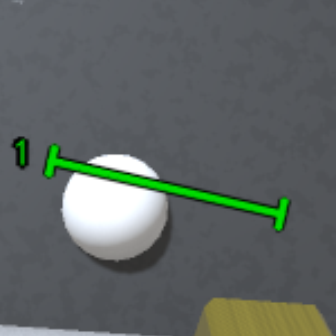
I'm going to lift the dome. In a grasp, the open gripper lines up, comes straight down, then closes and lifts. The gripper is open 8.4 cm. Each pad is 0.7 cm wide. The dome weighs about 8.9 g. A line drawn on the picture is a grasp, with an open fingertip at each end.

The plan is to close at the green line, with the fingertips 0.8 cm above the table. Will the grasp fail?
Yes
